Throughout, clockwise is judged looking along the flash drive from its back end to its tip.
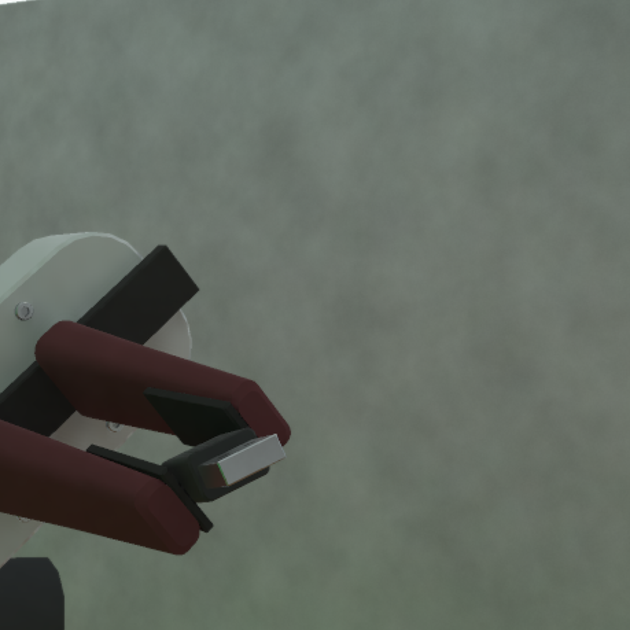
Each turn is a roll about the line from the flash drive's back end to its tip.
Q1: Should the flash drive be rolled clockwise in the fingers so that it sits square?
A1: yes

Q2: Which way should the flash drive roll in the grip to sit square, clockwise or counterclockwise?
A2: clockwise
